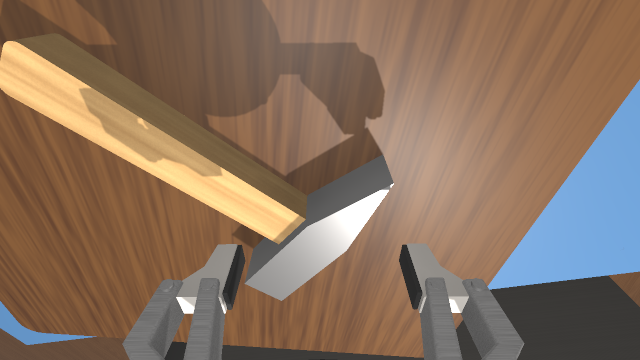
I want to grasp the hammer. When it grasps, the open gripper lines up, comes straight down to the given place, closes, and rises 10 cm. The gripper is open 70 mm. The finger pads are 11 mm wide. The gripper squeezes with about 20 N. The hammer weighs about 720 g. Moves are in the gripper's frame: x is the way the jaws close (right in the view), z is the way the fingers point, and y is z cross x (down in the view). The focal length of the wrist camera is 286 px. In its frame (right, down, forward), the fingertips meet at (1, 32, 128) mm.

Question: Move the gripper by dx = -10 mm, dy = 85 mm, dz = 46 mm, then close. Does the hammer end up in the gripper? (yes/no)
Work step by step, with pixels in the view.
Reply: Open fingertips: (261, 283) and (355, 283)
Their height above the table: 15 mm
Way in: clear.
The fingers overlap it by 16 mm from their tips.
They only catch its edge, so the first finger pushes it aside.
Answer: no
